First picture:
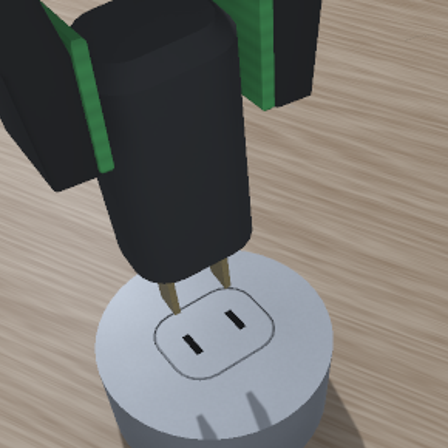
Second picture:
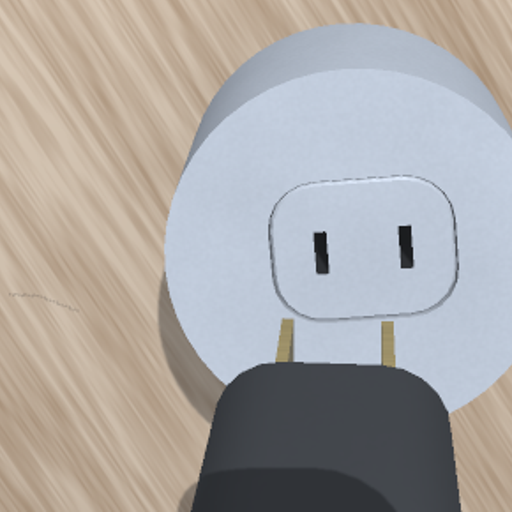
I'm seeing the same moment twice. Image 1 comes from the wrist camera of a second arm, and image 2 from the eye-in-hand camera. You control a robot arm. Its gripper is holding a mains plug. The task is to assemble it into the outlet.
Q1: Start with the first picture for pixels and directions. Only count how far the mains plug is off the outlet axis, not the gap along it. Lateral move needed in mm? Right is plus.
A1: 3.1 mm
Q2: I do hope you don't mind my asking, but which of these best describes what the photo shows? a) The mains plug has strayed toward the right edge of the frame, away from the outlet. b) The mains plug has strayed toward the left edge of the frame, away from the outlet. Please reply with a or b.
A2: b
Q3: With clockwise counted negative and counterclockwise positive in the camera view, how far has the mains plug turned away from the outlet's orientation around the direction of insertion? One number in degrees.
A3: -4°
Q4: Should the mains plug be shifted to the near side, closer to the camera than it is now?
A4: No
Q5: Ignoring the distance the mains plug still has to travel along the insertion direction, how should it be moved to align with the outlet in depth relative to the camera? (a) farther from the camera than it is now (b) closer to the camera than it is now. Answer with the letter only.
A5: a
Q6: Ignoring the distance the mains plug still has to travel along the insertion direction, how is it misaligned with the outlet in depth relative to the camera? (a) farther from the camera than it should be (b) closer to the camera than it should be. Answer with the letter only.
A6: b
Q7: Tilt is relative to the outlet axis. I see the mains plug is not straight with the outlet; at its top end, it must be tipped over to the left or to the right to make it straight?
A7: It must be tipped to the right.
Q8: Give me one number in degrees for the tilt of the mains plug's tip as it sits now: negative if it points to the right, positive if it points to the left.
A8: -3°
